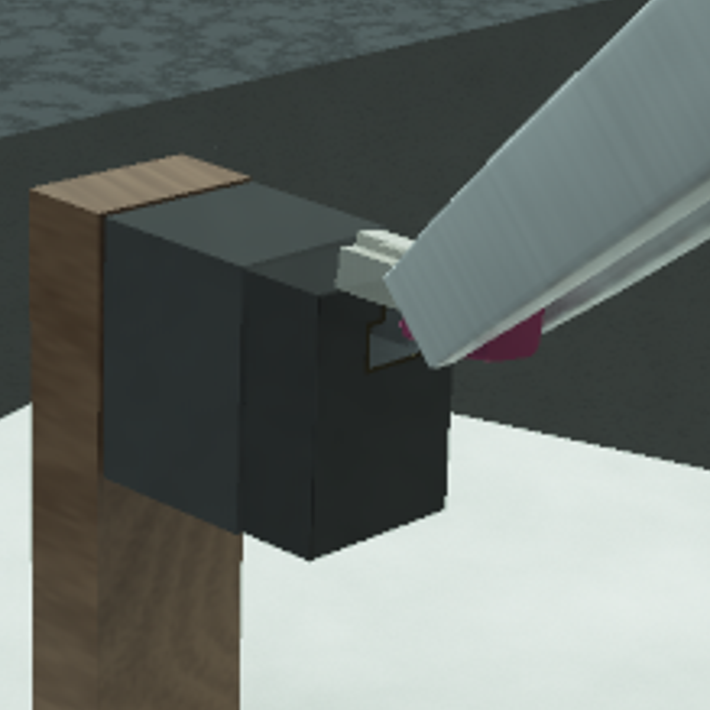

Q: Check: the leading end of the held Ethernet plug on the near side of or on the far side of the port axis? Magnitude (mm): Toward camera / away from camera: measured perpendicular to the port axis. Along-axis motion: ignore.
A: 25.4 mm to the near side

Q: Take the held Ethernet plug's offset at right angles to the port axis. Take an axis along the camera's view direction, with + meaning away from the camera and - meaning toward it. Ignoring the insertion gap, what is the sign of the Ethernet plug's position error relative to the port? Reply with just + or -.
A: -
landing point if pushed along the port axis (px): (317, 248)
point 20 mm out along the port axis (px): (485, 372)
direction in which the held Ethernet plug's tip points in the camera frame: [-0.80, -0.28, 0.53]

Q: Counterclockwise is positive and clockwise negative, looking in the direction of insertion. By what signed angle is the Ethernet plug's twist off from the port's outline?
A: -8°

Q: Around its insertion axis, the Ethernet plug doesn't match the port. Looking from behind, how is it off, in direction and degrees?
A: Clockwise by 8°

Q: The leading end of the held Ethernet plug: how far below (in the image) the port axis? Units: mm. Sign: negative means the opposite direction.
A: -9.6

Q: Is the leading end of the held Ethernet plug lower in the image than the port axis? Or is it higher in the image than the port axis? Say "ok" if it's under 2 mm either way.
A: higher
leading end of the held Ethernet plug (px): (363, 264)
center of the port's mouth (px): (395, 339)
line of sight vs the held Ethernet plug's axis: 49°
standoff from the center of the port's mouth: 10.0 mm
